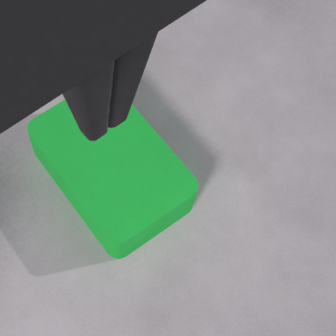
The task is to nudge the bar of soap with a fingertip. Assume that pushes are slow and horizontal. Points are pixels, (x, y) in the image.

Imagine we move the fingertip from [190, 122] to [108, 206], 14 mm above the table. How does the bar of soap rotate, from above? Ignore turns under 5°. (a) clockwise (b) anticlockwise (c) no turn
a
